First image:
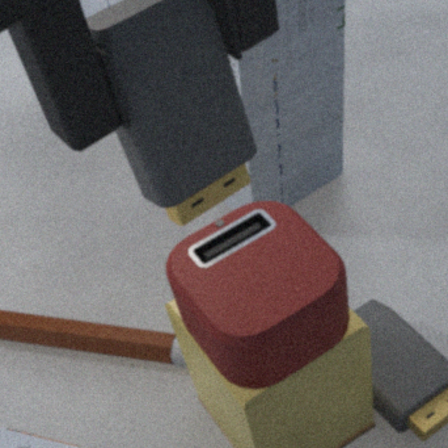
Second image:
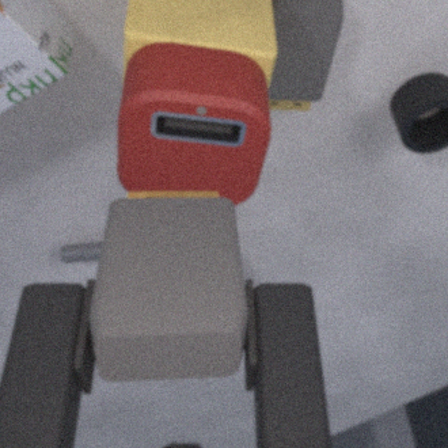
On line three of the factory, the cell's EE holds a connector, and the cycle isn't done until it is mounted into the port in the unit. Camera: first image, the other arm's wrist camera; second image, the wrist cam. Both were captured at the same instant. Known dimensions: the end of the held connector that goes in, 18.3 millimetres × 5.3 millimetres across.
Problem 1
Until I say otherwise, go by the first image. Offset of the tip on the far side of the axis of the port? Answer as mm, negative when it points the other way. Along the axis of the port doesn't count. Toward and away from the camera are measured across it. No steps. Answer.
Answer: -5
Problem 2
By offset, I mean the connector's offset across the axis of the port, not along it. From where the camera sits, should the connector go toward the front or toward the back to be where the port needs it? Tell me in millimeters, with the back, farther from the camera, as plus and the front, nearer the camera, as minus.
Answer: +5 mm
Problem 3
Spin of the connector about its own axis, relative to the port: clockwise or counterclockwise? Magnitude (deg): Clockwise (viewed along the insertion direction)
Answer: counterclockwise, 7 degrees
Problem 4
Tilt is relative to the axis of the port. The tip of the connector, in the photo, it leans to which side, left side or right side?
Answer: right
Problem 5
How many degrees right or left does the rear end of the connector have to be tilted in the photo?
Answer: 5° right.
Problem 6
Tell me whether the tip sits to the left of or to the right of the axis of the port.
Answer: left
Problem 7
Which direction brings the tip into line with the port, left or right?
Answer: right
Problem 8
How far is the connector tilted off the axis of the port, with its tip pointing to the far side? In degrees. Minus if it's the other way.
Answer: -15
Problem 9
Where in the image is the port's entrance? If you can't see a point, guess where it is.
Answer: [232, 237]
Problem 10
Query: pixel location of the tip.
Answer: [211, 200]
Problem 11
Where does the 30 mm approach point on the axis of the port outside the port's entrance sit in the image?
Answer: [209, 138]
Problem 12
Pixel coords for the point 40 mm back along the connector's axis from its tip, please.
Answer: [142, 14]
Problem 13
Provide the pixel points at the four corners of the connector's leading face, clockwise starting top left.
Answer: [168, 219], [238, 175], [252, 182], [181, 228]
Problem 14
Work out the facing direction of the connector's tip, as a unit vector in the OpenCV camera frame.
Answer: [0.24, 0.76, 0.61]
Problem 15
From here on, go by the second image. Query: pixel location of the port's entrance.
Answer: [198, 129]
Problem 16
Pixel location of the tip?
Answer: [173, 201]
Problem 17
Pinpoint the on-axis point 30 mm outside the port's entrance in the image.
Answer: [196, 236]
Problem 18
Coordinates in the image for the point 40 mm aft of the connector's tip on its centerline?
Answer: [170, 346]
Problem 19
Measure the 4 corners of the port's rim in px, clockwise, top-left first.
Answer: [156, 114], [242, 125], [238, 143], [155, 134]
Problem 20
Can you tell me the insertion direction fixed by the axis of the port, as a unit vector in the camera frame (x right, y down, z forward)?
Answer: [-0.06, -0.78, 0.63]
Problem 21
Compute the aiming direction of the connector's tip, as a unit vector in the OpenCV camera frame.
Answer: [-0.12, -0.58, 0.80]
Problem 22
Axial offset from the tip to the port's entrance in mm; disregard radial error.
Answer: 18 mm
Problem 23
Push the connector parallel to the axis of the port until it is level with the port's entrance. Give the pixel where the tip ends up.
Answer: [177, 140]
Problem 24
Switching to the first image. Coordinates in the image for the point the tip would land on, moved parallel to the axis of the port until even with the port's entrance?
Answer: [225, 257]
